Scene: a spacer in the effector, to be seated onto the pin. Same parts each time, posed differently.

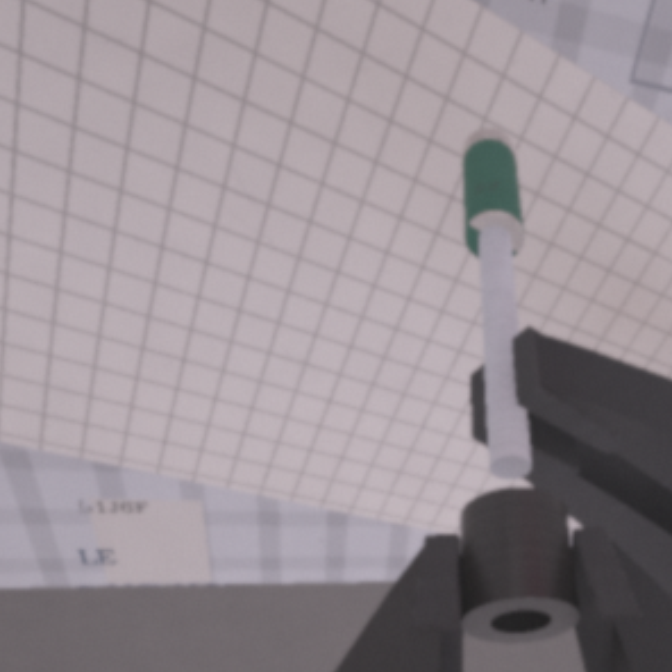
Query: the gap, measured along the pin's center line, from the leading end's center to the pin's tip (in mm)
10.0 mm

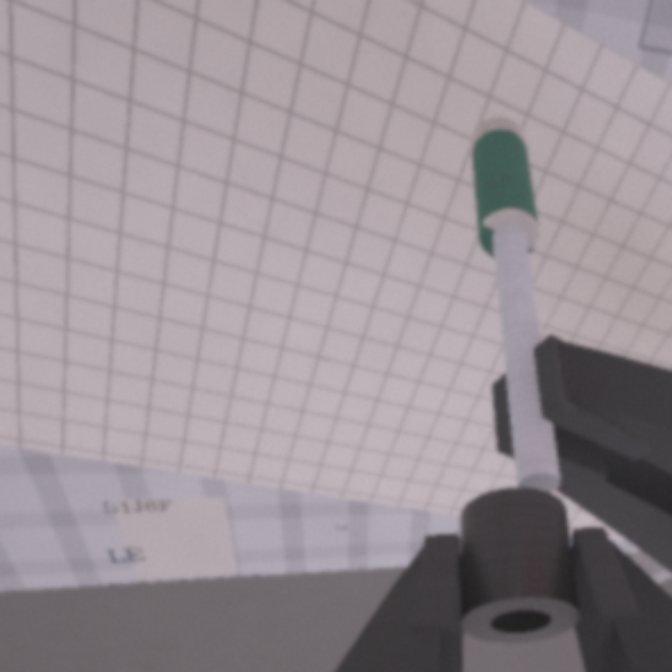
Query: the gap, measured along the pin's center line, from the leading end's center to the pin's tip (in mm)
5.7 mm

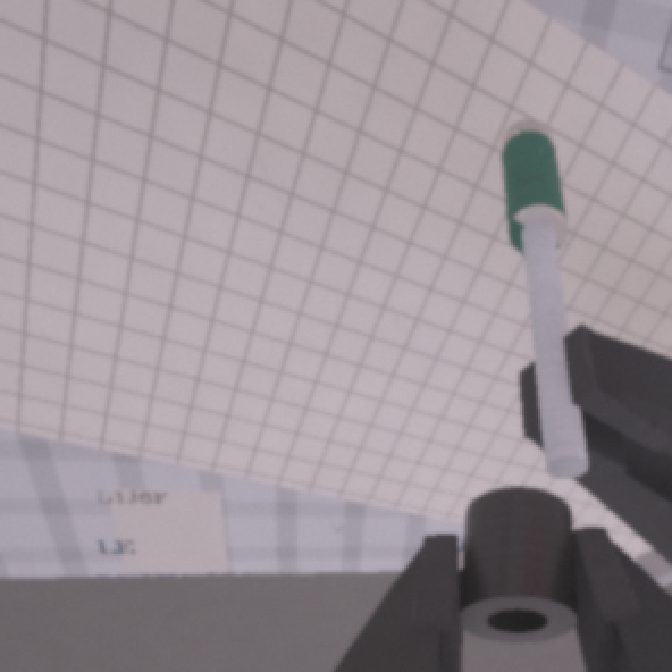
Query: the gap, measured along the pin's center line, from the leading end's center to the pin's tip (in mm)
9.0 mm

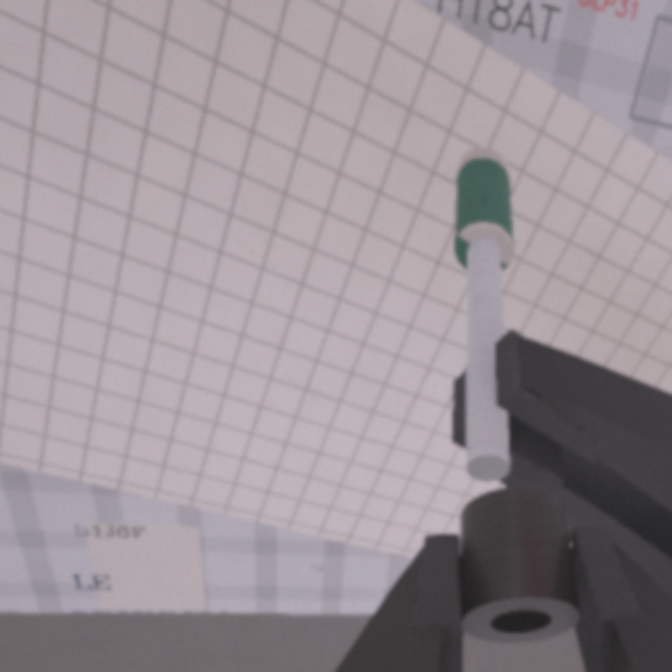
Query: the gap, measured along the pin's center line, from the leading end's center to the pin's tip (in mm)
7.9 mm

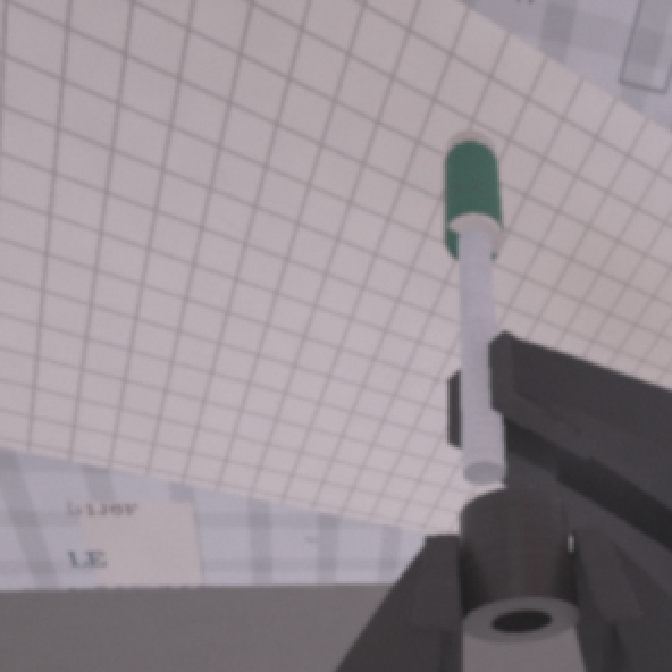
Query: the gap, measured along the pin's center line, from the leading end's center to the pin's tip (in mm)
8.9 mm

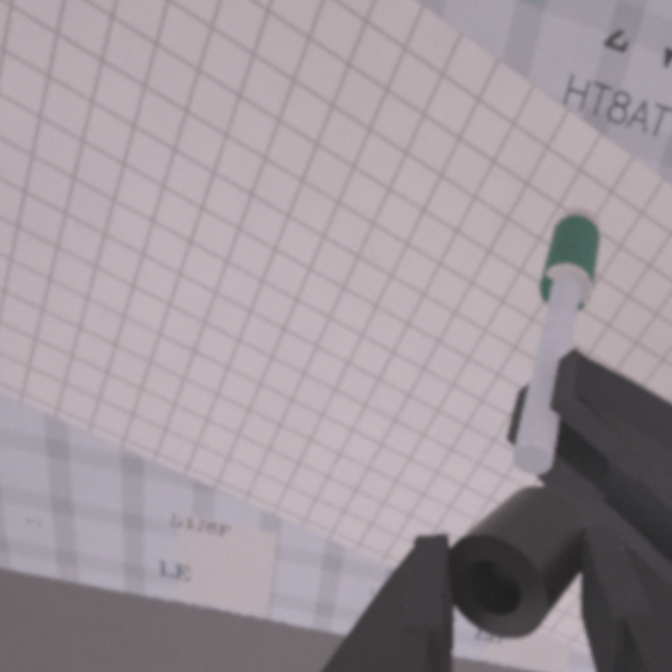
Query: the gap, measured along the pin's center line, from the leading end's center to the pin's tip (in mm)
15.4 mm

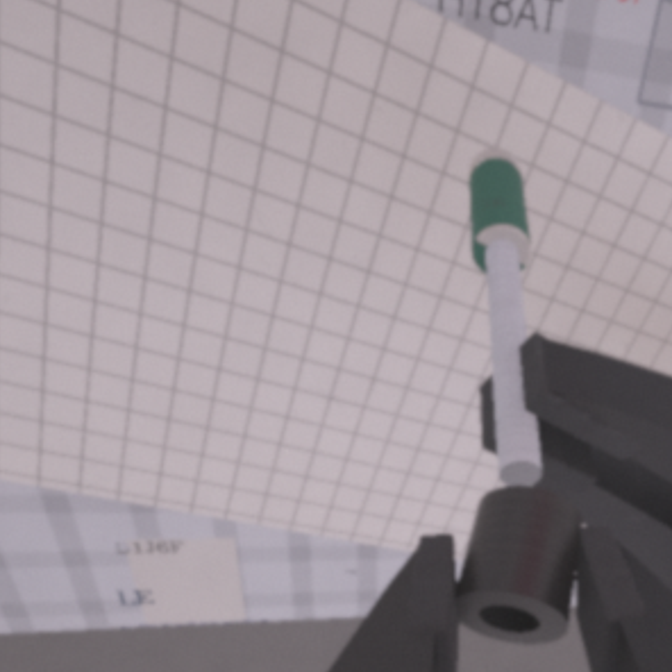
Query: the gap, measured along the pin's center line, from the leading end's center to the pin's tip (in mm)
7.1 mm

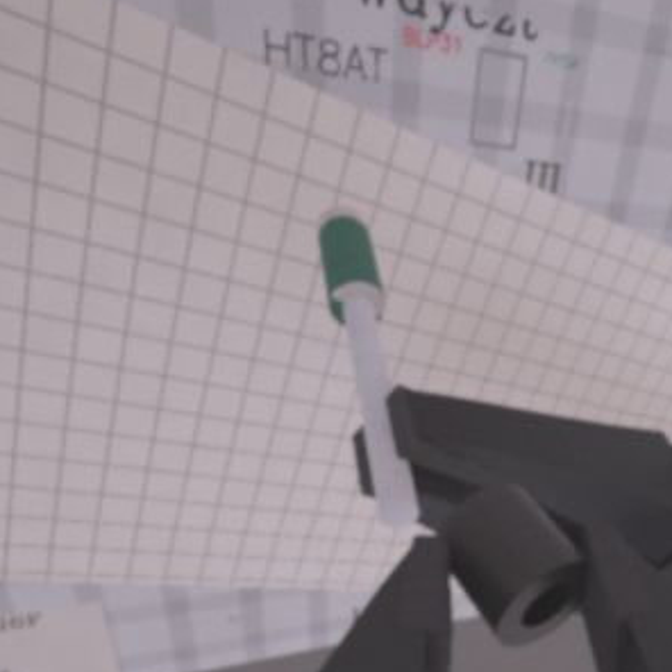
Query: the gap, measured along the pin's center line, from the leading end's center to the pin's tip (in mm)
14.3 mm
